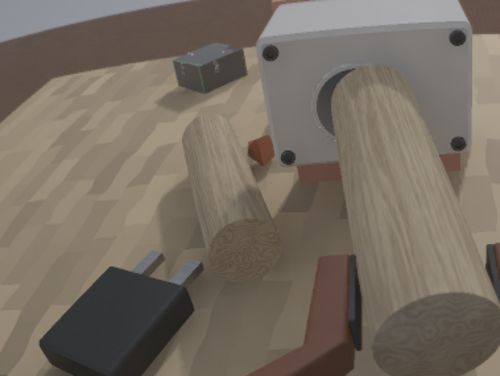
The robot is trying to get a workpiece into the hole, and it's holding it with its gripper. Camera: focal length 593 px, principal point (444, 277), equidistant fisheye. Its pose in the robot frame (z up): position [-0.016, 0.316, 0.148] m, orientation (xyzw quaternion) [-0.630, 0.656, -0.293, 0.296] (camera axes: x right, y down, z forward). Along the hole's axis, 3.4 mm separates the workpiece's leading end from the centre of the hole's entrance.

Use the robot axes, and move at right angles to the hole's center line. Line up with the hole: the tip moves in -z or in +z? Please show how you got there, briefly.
Move right ≈ -5.2 mm, along [0.07, -0.99, -0.12]
Move away from the camera ≈ 3.2 mm, along [-0.01, 0.12, -0.99]
z: -5.2 × -0.12 + 3.2 × -0.99 = -2.5 mm
Answer: -z
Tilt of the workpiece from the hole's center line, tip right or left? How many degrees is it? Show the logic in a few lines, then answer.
Tip at (372, 102)
50 mm back along its center line: (394, 181)
If it were straight, that would be at (371, 174)
The difference has a component of 23.1 px right
At about 3.53 px/mm, that's 23.1 / 3.53 = 6.5 mm
Its rear end leans asin(6.5 / 50) = 7° that way, so its tip points left
Answer: Left, 7 deg
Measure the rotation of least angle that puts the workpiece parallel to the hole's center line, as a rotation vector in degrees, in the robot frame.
[0, 4, -7]
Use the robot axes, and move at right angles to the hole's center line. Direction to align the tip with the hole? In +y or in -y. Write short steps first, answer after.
Move right ≈ -5.2 mm, along [0.07, -0.99, -0.12]
Move away from the camera ≈ 3.2 mm, along [-0.01, 0.12, -0.99]
y: -5.2 × -0.99 + 3.2 × 0.12 = 5.5 mm
Answer: +y
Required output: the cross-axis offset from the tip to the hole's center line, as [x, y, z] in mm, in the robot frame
[-0.4, 5.5, -2.5]
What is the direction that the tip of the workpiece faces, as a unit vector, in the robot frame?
[0.98, 0.19, 0.07]
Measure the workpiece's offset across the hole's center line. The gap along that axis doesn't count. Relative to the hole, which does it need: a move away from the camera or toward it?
away
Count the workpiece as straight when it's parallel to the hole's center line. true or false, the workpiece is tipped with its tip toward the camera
true
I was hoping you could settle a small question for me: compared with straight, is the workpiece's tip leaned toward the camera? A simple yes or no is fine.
Yes
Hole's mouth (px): (357, 106)
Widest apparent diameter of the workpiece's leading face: 83 px
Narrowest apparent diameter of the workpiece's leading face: 72 px
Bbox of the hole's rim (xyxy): [316, 68, 398, 142]
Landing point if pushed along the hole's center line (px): (372, 99)
